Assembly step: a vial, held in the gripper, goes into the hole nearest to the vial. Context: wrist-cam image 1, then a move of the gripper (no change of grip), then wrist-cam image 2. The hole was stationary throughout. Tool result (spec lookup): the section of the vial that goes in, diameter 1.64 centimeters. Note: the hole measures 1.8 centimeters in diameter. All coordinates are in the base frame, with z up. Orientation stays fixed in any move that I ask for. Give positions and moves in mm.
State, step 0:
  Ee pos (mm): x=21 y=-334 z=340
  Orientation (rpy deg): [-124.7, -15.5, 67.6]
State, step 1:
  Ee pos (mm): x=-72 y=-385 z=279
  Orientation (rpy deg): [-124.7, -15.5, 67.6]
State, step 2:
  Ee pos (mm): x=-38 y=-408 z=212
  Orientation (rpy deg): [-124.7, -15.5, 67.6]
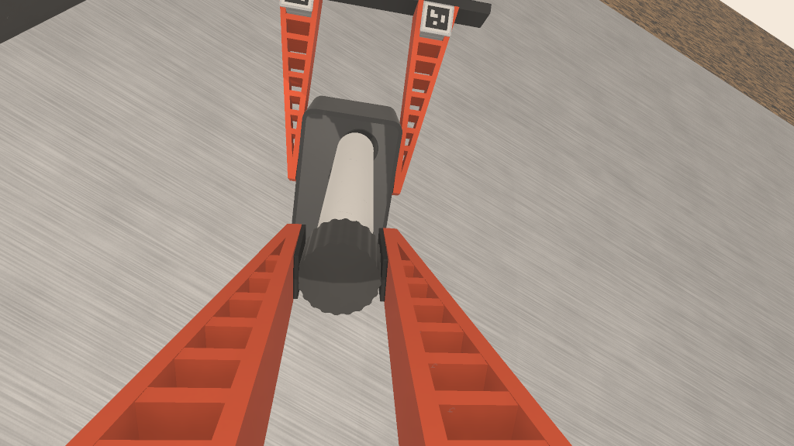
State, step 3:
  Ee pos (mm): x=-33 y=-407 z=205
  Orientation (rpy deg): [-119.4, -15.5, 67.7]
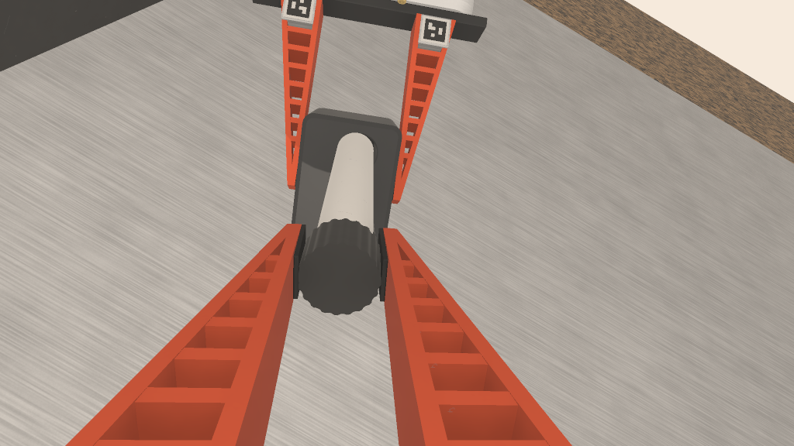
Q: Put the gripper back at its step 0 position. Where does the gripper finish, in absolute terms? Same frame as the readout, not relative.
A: x=21 y=-334 z=340
